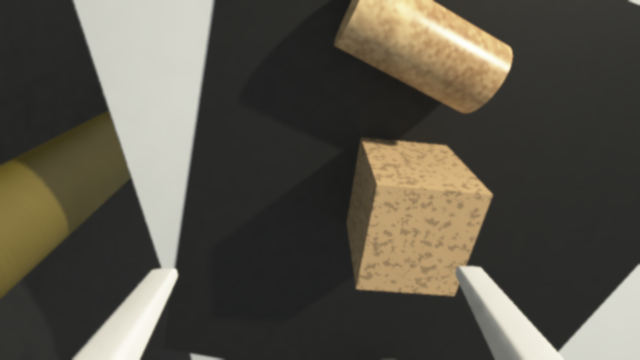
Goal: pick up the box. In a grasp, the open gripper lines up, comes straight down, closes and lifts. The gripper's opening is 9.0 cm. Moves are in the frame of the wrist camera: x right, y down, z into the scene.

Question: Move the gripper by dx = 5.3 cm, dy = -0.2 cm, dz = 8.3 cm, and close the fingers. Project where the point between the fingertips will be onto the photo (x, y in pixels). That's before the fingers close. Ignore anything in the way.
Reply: (411, 228)

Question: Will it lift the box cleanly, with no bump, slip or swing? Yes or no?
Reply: Yes
